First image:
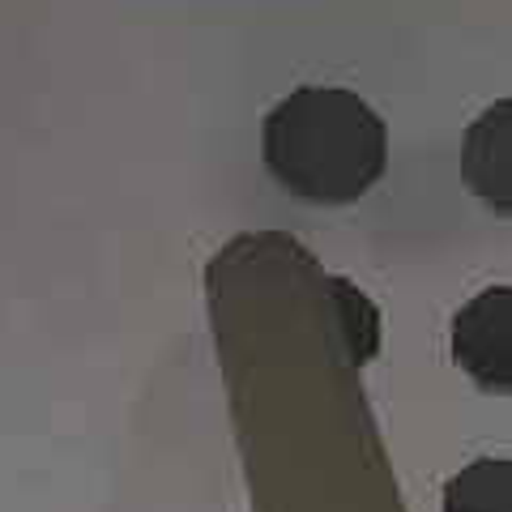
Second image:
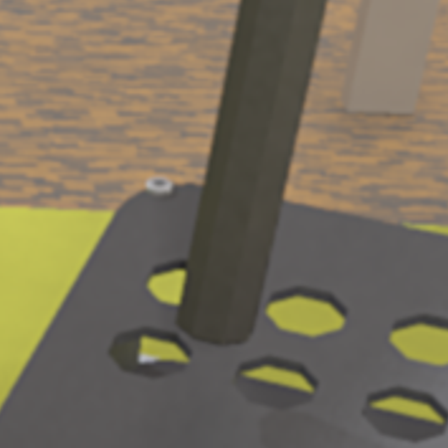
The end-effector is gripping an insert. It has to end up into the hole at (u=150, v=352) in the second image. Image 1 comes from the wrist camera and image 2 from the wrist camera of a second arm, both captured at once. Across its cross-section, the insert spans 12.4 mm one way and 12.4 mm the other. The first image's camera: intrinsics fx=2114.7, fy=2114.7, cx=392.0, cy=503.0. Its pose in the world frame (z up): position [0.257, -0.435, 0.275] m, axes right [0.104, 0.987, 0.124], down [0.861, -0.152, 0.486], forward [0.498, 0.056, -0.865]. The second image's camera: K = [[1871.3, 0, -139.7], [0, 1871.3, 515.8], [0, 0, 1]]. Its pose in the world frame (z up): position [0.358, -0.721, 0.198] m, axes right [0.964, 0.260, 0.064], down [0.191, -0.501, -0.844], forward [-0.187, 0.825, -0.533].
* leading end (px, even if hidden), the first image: (262, 281)
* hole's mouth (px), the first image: (324, 147)
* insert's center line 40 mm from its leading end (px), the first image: (312, 457)
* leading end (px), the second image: (213, 330)
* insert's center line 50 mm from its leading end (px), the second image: (277, 33)
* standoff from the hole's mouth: 12 mm
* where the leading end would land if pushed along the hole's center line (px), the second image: (206, 385)
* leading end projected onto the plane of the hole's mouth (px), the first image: (275, 241)
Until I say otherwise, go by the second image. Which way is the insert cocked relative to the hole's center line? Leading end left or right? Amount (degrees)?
left, 4°
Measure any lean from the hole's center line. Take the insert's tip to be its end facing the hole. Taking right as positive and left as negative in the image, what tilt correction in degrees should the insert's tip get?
4°
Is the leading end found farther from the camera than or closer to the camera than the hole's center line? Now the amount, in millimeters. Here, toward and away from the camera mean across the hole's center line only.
closer, 8 mm
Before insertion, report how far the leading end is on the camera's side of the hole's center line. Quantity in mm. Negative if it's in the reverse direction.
+8
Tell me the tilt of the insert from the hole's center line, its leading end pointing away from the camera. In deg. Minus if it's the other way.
-14
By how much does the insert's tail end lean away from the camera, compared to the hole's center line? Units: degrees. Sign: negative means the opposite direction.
+14
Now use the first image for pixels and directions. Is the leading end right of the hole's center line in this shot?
no
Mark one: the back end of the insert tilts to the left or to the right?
right
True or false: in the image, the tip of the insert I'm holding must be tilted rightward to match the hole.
True
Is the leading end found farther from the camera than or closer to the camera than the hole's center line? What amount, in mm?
farther, 13 mm
